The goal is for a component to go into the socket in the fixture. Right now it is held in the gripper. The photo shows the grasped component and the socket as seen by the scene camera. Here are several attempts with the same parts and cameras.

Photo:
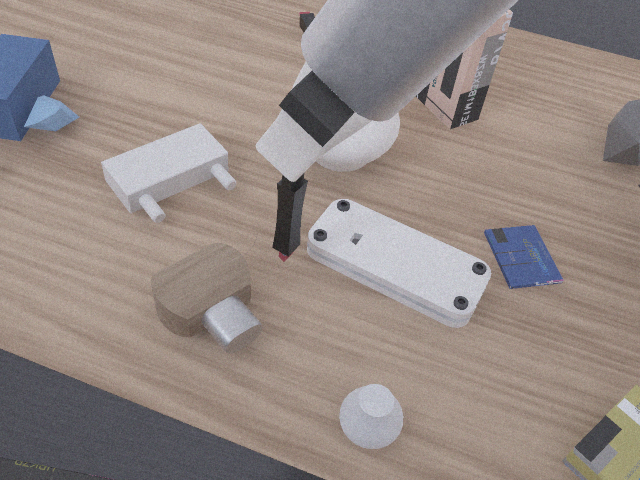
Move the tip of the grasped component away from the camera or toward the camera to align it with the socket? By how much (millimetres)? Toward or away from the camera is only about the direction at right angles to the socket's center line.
Away, 14.8 mm
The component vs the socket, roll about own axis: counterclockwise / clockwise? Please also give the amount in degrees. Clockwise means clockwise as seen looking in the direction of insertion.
Clockwise, 4 degrees
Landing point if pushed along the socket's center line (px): (285, 257)

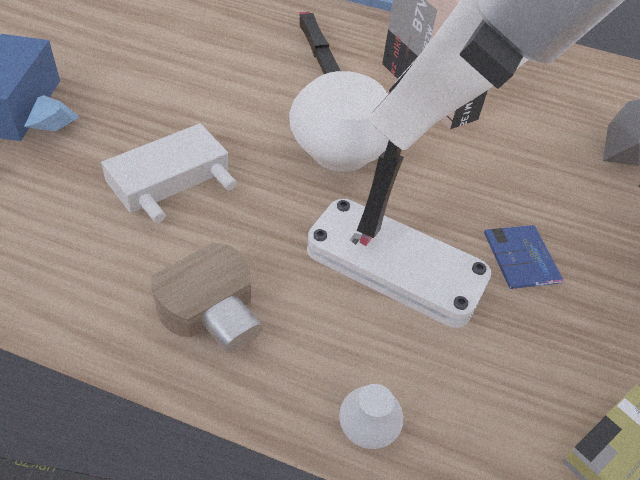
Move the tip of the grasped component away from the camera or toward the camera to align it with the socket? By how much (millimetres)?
Away, 2.7 mm
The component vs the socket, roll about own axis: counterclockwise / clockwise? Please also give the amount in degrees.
Counterclockwise, 3 degrees
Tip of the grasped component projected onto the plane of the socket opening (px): (364, 244)
